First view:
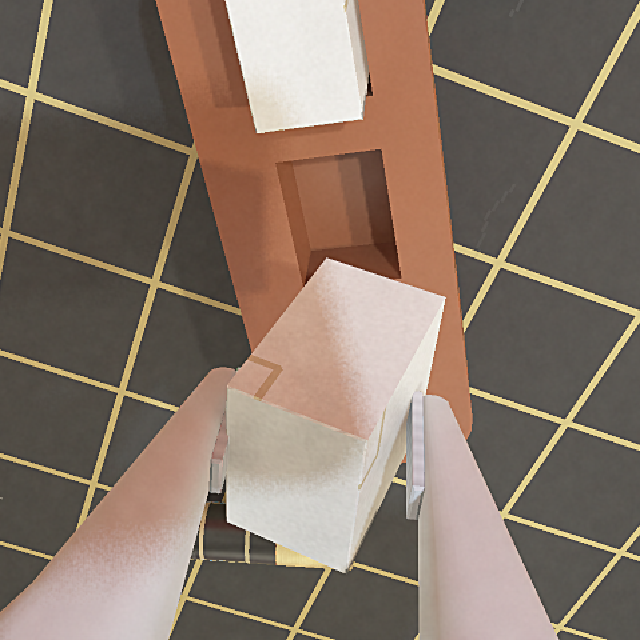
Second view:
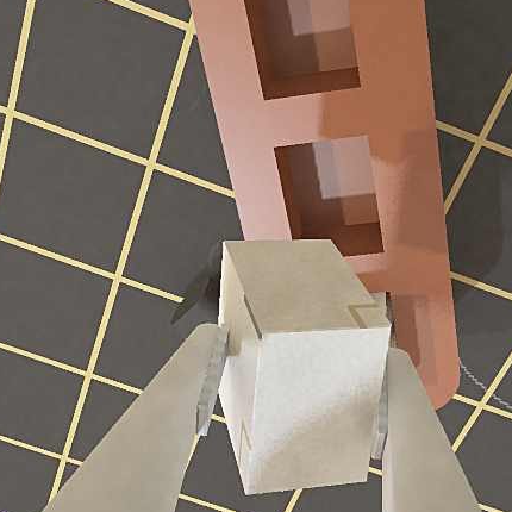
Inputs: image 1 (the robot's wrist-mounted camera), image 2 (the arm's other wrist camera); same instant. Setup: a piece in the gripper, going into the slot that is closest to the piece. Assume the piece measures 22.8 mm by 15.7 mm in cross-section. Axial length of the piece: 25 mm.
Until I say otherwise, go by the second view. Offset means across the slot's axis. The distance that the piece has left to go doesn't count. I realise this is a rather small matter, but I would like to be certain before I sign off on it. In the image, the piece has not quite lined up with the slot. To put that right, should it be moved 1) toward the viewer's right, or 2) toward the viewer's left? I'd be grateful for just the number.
1

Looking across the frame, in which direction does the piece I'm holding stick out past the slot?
To the left.

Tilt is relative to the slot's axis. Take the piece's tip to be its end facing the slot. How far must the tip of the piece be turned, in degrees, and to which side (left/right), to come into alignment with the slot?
19 degrees, right

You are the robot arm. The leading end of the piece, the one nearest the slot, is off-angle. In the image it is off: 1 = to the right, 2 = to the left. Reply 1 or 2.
2

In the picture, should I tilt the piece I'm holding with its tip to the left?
No

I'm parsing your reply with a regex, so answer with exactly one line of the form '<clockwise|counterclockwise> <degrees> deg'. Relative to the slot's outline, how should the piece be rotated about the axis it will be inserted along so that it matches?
counterclockwise 16 deg

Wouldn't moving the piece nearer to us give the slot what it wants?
Yes

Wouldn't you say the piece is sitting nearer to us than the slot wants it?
No

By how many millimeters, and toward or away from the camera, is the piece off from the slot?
2.1 mm away from the camera.

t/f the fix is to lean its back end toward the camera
false

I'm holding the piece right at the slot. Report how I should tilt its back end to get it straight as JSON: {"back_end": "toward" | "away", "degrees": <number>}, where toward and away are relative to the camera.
{"back_end": "away", "degrees": 7}

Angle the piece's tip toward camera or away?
toward
